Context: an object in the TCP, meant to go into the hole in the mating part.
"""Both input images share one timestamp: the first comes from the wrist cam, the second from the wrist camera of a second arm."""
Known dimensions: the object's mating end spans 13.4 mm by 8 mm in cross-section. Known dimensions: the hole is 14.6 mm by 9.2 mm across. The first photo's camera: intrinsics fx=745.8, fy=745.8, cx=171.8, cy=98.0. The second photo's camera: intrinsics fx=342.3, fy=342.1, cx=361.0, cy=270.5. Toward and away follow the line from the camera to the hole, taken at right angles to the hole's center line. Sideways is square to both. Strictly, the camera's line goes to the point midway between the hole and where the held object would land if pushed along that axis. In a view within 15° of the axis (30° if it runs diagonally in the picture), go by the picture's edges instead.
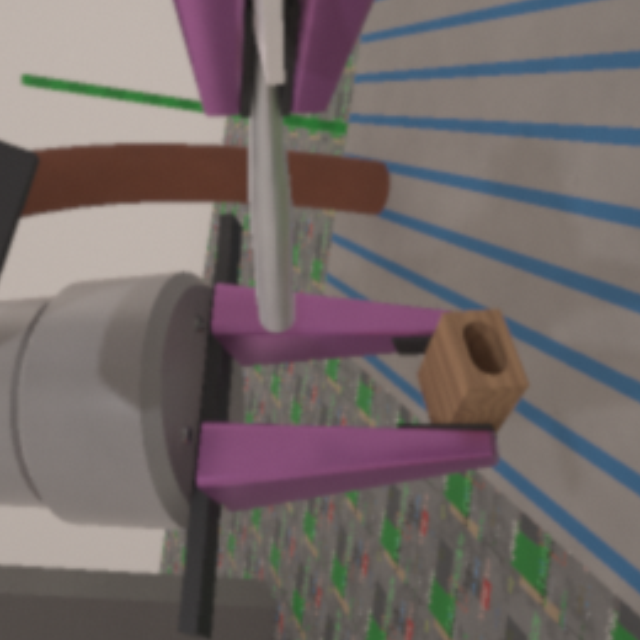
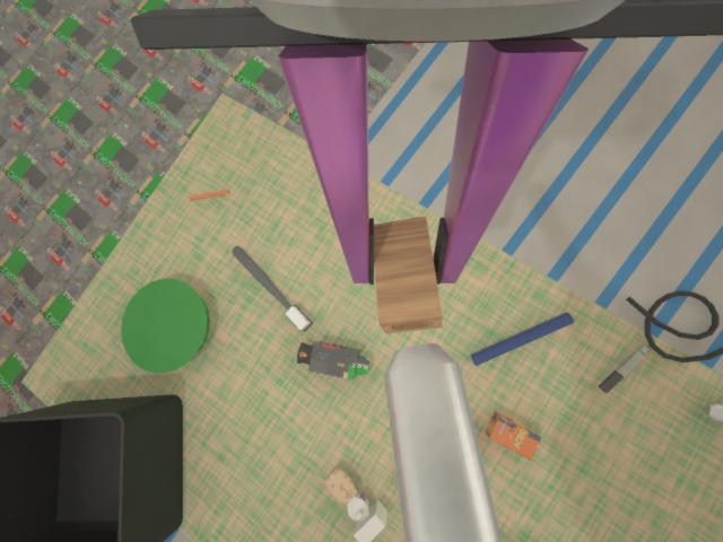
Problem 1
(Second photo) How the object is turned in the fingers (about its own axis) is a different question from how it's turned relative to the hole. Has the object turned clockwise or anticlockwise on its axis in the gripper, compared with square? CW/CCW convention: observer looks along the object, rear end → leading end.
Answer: Anticlockwise
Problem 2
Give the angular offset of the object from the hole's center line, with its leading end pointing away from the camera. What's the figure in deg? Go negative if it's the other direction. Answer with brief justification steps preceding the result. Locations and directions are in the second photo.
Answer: If it were straight, the object would be seen about 79° from end-on
It's seen about 75° from end-on
Its rear end leans 79 - 75 = 4° nearer to the camera, so its leading end points further from the camera
So: 4
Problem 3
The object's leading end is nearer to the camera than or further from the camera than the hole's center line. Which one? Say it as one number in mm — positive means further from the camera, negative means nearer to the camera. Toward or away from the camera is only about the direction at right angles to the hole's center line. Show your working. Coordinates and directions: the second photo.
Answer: The second photo: leading end at (416, 349), hole at (411, 325)
The first photo: leading end at (275, 315), hole at (484, 347)
Let g be the gap along the axis, d the offset away from the second photo's camera, and s the offset to the right in the second photo
s ≈ 0.5 mm
In the second photo it looks 4.2 mm out along the axis: 0.97 g + 0.25 d = 4.2
In the first photo it looks -42.4 mm across the axis (right is positive): 0.78 d - 0.63 s = -42.4
Solving: g = 18.2 mm, d = -54.0 mm
So: -54.0
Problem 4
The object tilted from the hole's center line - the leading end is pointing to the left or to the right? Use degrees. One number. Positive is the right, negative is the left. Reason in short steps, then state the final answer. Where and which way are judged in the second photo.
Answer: Leading end at (416, 349)
20 mm back along its center line: (440, 477)
If it were straight, that would be at (433, 476)
The difference has a component of 7.5 px to the right
At about 6.54 px/mm, that's 7.5 / 6.54 = 1.1 mm
Its rear end leans asin(1.1 / 20) = 3° that way, so its leading end points to the left
So: -3
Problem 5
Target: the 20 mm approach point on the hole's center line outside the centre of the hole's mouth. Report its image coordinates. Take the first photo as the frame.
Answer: (505, 308)
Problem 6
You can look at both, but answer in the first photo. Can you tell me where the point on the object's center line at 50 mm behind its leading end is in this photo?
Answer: (268, 177)
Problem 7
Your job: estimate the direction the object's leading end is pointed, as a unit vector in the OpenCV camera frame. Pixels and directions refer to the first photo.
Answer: [0.12, 0.74, 0.67]
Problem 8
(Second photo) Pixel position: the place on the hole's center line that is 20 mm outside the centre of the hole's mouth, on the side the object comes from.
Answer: (419, 386)
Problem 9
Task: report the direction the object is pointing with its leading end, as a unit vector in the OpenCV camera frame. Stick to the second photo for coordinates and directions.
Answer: [-0.10, -0.87, 0.48]
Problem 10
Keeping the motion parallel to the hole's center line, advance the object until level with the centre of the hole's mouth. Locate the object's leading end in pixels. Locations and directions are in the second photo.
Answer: (405, 258)
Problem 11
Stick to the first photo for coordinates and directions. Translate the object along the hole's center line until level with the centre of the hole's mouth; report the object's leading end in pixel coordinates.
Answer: (272, 351)
